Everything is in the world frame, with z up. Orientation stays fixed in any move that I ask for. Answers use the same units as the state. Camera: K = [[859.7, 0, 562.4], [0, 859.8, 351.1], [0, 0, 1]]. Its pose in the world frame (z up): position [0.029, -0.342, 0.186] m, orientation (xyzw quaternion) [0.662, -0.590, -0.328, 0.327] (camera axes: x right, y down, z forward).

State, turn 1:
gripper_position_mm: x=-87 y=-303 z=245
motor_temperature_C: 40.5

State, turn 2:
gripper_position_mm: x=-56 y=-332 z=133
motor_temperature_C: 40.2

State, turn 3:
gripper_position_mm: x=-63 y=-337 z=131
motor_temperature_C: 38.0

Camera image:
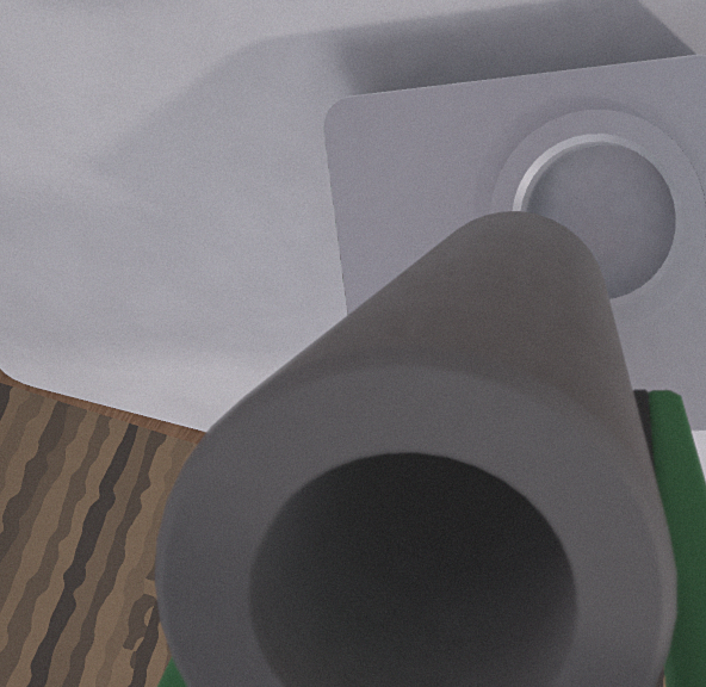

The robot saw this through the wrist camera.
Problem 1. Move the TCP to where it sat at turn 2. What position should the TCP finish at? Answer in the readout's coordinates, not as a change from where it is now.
x=-56 y=-332 z=133
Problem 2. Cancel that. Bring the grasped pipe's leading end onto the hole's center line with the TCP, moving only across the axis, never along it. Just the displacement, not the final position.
x=13 y=-10 z=-10
